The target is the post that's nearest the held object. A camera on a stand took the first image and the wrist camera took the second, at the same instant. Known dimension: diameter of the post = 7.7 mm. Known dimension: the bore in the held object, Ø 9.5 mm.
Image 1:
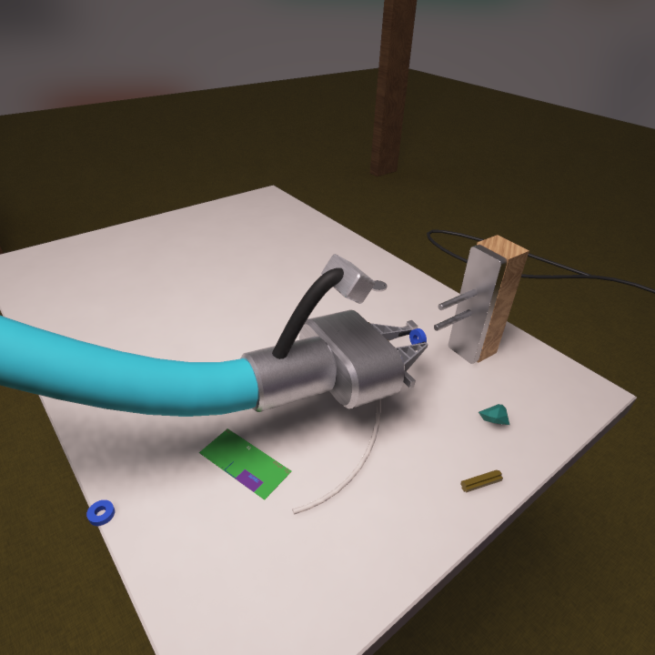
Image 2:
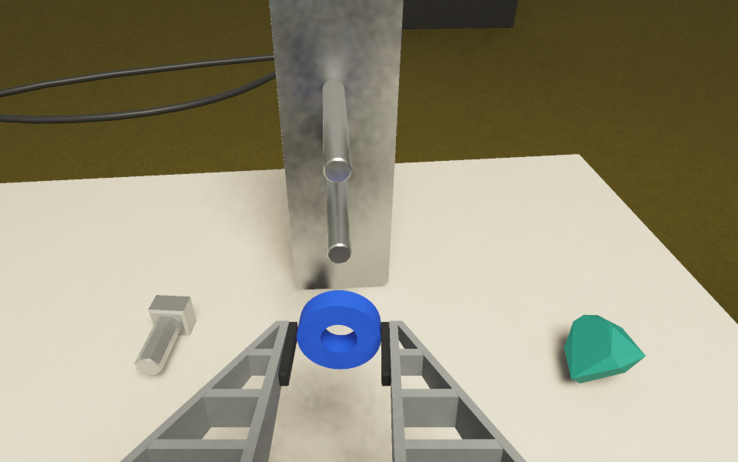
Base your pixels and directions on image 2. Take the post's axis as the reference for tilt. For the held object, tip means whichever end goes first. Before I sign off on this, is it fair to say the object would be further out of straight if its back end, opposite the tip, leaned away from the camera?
No

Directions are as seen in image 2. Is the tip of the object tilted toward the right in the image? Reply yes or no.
yes

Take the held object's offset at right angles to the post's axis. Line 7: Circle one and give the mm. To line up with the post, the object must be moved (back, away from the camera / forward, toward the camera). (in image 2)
Forward, toward the camera, 4.4 mm

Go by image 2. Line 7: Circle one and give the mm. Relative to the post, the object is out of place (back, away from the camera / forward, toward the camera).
Back, away from the camera, 4.4 mm
